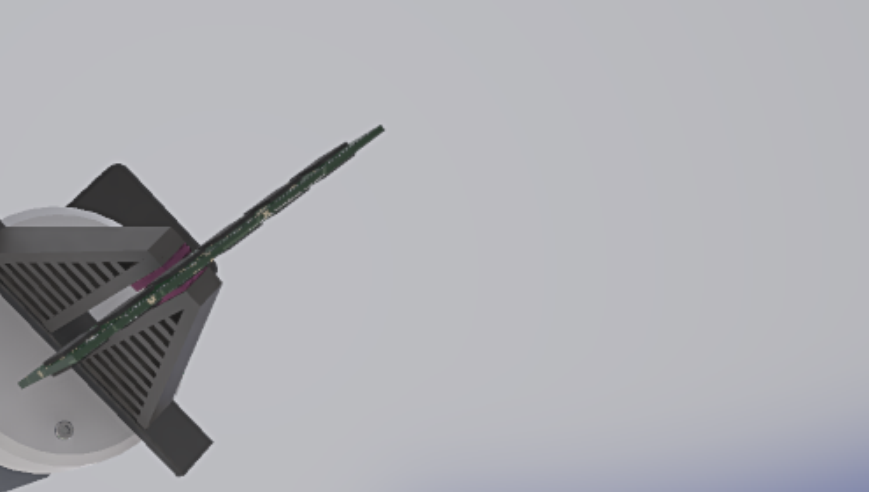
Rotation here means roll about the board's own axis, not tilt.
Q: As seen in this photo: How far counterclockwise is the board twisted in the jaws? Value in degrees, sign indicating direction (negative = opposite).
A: -9

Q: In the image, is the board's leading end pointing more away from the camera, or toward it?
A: Toward
